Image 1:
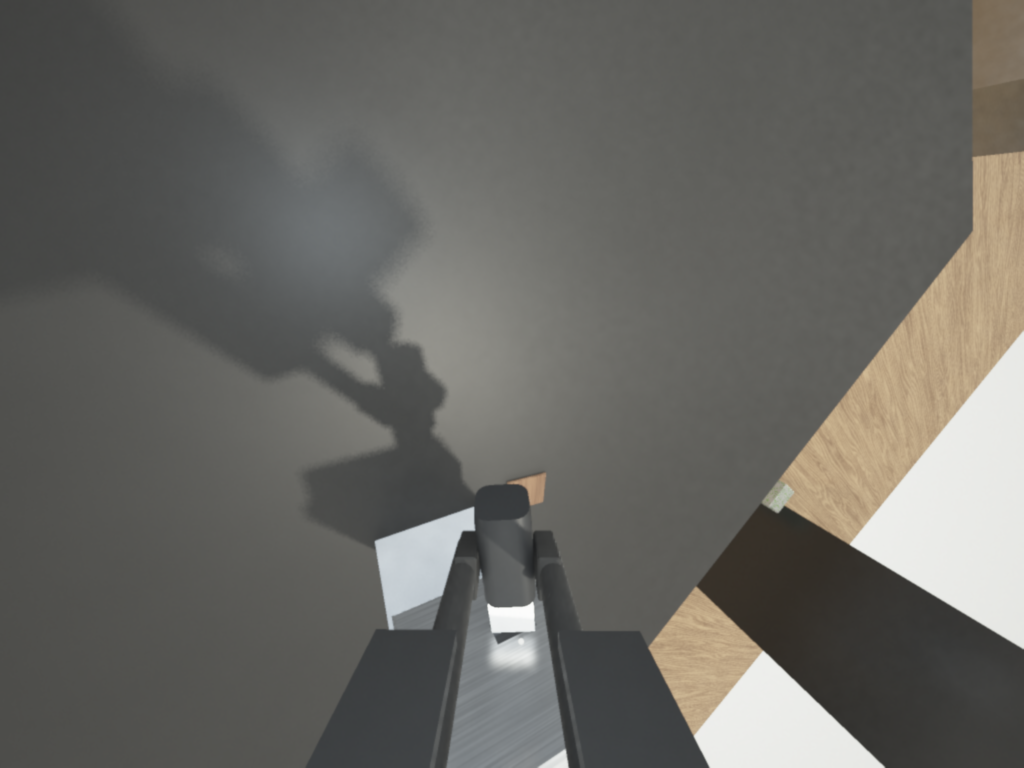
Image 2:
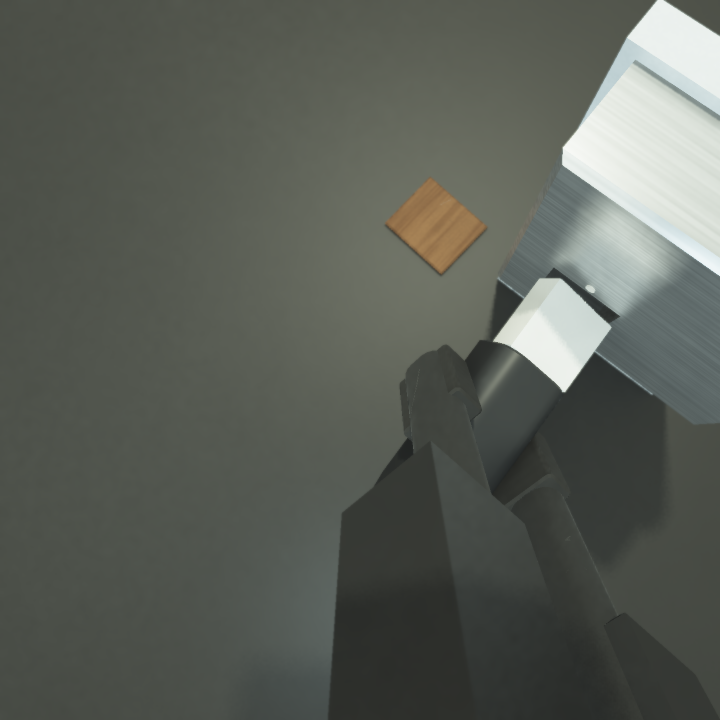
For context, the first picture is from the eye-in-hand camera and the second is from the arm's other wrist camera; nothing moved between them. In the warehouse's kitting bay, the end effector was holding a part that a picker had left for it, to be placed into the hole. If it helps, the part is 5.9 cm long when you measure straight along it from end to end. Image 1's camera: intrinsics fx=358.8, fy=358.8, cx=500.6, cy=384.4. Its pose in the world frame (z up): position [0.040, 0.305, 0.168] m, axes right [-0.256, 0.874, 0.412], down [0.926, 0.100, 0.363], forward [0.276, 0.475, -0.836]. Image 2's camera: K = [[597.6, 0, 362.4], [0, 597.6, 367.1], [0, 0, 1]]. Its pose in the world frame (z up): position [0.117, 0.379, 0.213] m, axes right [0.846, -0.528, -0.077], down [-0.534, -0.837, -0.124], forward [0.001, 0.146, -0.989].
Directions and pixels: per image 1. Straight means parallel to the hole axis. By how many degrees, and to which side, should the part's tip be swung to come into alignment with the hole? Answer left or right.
2 degrees, left
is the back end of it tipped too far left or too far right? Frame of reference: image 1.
left
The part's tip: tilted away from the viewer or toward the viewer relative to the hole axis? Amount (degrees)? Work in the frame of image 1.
away, 1°
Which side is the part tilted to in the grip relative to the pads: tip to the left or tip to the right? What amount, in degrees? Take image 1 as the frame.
right, 4°
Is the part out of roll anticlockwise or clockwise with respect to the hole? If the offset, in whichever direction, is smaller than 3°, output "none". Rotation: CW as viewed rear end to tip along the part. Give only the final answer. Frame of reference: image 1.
clockwise
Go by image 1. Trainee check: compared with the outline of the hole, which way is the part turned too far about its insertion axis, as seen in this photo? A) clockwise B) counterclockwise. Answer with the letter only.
A
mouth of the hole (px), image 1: (510, 619)
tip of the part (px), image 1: (513, 615)
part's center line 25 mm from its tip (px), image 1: (508, 572)
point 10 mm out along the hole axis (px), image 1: (509, 602)
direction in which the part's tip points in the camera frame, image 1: [0.08, 0.90, 0.43]
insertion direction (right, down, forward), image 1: [0.04, 0.91, 0.41]
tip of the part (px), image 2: (568, 301)
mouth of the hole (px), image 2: (577, 299)
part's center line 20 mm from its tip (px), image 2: (514, 375)
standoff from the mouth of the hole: 1.6 mm
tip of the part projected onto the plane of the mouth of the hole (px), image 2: (573, 295)
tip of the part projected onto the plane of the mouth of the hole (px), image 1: (513, 617)
